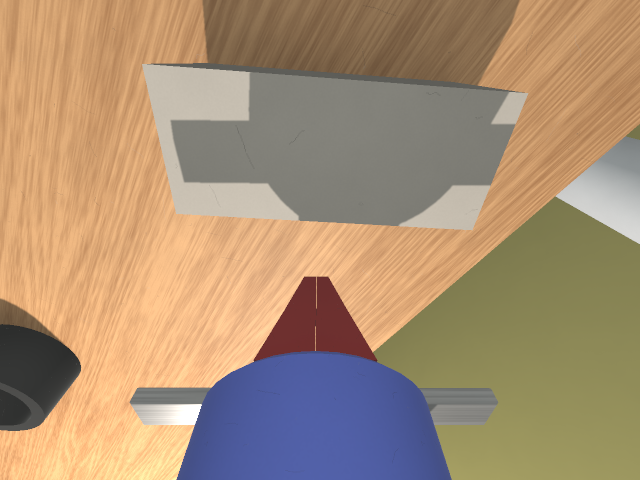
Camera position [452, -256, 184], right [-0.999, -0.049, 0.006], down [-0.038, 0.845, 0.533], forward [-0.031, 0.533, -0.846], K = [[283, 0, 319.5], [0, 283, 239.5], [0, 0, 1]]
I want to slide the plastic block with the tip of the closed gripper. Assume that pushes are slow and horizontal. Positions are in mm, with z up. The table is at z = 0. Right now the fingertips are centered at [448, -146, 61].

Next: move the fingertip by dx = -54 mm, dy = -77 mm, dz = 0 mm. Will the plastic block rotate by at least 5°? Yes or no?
Yes

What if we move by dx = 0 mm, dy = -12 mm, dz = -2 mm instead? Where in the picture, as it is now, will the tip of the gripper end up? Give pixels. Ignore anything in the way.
[317, 267]

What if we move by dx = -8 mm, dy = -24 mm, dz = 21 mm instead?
[335, 277]
